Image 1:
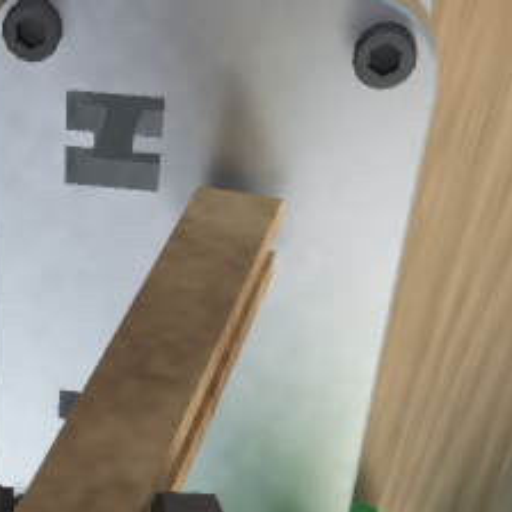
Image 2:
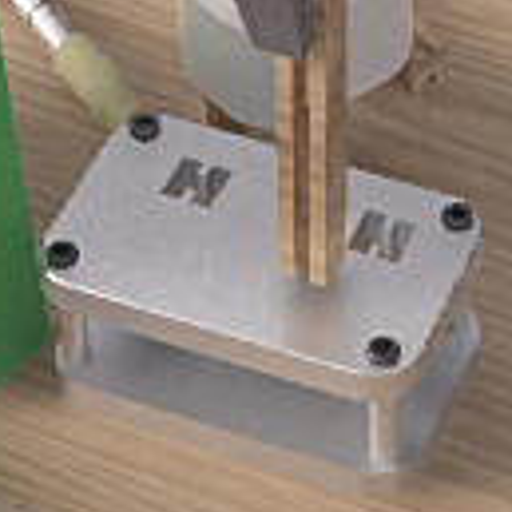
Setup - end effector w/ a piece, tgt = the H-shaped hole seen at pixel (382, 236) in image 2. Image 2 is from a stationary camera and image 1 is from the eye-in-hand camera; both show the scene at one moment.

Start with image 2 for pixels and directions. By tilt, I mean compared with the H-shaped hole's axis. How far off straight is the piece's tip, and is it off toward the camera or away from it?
7.6°, toward the camera

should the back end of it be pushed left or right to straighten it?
left

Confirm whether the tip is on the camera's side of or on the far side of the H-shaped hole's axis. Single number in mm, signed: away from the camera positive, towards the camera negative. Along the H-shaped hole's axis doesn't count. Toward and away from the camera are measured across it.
-9.4

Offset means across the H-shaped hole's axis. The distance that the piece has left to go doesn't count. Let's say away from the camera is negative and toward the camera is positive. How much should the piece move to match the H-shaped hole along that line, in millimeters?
-9.4 mm
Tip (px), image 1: (235, 231)
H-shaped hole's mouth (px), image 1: (113, 141)
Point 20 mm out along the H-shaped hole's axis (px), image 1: (79, 227)
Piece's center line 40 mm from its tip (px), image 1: (127, 452)
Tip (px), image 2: (312, 266)
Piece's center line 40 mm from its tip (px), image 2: (311, 62)
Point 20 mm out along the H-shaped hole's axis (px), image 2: (380, 149)
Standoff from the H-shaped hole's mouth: 2.9 mm
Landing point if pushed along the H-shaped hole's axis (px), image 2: (313, 278)
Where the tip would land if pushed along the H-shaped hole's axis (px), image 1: (238, 219)

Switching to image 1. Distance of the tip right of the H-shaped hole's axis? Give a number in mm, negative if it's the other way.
14.8
